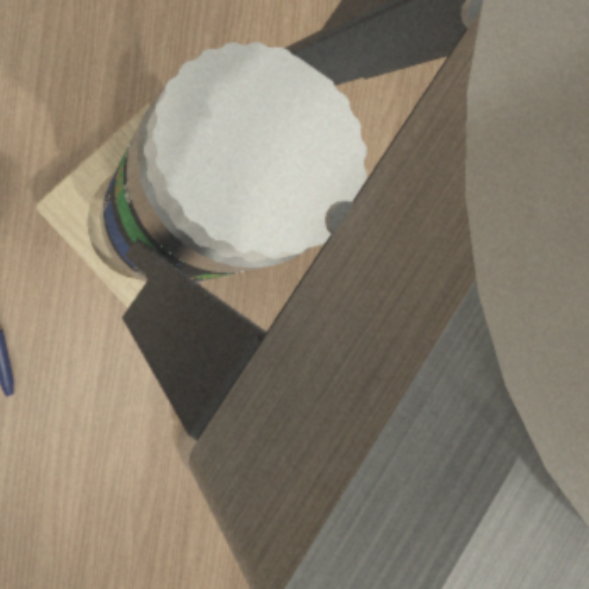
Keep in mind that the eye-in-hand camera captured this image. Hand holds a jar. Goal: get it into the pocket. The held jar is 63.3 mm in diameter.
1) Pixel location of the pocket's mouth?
[145, 221]

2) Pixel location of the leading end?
[165, 219]

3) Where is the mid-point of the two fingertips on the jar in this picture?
[213, 168]

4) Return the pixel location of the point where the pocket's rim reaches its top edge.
[145, 163]

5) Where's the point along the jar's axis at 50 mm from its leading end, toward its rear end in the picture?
[195, 195]

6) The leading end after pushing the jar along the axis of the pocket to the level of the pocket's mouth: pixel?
[144, 211]

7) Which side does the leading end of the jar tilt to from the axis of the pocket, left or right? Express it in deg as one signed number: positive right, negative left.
0

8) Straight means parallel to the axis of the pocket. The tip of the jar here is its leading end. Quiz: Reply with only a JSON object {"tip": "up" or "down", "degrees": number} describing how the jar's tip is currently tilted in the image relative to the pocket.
{"tip": "down", "degrees": 16}

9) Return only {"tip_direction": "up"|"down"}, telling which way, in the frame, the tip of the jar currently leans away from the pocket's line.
{"tip_direction": "down"}

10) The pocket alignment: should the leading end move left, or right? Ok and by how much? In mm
Right, 0.7 mm

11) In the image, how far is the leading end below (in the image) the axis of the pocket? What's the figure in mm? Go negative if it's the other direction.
-6.0

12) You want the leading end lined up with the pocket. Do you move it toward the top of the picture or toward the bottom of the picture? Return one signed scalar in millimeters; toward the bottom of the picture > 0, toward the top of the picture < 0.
6.0
